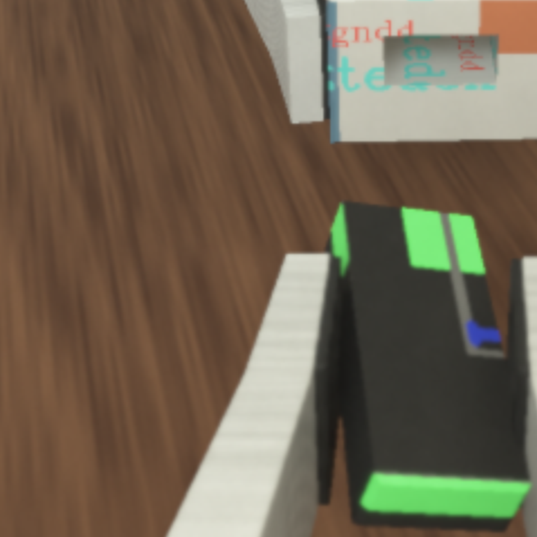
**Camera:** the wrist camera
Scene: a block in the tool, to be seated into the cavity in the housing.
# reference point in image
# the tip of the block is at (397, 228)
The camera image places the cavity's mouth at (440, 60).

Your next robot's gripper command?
Swing the block's back end 5 degrees left and 6 degrees closer to the camera, pivoting on its leading end. Turn it 16 degrees counterclockwise, as seen from its back end. Shift the block 8 mm right. Then guide it straight in.
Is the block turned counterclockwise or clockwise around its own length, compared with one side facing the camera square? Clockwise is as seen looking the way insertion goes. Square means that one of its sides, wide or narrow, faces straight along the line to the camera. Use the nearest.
clockwise
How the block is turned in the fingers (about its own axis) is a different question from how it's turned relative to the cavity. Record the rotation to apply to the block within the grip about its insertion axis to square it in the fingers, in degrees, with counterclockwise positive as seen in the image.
+17°
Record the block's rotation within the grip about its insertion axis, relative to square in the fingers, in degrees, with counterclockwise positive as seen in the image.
-17°
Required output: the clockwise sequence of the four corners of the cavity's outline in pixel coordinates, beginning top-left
(383, 35), (498, 34), (496, 84), (383, 85)
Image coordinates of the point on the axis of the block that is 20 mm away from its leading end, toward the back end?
(416, 340)
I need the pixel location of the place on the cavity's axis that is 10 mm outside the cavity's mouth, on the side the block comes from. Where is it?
(444, 92)
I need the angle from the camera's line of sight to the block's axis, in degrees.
46
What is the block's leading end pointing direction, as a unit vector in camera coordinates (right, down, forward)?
[-0.16, -0.57, 0.81]
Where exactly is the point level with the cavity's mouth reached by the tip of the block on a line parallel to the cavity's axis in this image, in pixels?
(391, 62)
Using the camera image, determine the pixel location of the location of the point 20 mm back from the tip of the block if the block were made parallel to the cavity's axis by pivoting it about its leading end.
(401, 330)
